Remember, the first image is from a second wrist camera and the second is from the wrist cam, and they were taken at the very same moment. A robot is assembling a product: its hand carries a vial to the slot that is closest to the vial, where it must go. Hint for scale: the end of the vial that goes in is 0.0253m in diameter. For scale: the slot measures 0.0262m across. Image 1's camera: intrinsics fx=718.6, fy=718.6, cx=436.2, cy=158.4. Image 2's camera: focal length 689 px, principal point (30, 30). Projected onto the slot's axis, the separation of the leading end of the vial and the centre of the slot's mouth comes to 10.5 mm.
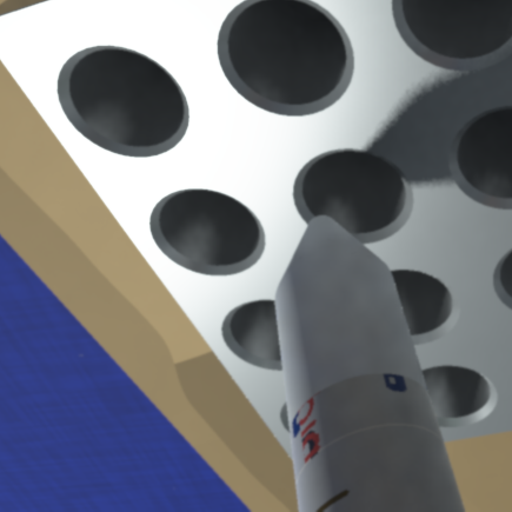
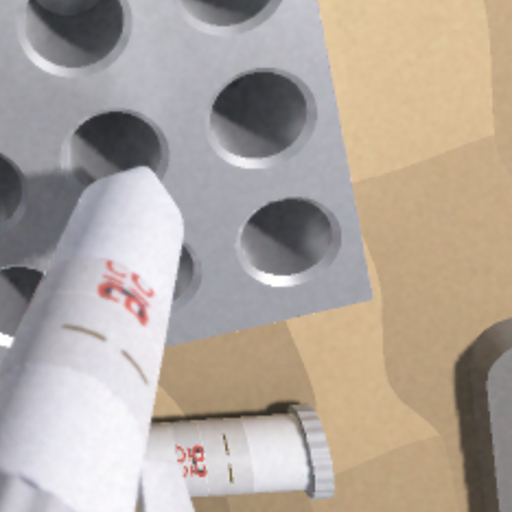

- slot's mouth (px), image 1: (353, 198)
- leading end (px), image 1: (321, 225)
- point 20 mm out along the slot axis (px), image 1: (342, 252)
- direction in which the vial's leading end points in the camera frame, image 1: [-0.26, -0.56, 0.79]
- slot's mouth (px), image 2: (114, 157)
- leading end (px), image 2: (143, 177)
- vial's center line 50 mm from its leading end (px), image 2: (104, 299)
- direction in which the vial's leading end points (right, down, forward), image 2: [0.30, -0.28, 0.91]
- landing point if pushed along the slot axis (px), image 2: (138, 157)
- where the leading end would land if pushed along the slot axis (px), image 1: (327, 198)
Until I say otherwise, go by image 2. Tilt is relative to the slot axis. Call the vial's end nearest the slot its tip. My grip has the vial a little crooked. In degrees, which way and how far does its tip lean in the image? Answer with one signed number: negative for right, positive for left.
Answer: -16°
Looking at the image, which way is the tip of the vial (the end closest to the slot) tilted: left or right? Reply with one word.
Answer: right
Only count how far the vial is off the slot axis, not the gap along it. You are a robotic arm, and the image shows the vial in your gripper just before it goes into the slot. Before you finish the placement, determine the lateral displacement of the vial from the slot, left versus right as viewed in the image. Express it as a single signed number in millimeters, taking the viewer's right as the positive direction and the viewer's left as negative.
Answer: +6.3 mm
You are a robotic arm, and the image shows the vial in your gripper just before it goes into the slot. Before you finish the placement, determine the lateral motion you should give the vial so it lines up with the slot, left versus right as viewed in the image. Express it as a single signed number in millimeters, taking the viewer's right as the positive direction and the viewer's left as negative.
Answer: -6.3 mm
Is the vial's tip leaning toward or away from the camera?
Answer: It's leaning away from the camera.
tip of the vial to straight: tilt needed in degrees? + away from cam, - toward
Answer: -5°
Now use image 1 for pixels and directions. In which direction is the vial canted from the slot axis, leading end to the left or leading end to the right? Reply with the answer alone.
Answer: left
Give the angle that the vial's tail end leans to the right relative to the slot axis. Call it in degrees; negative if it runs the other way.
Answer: 16
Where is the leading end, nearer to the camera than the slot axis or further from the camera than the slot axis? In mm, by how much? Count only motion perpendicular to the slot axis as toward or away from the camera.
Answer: further, 1.7 mm
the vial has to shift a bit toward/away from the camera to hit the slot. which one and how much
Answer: toward, 1.7 mm
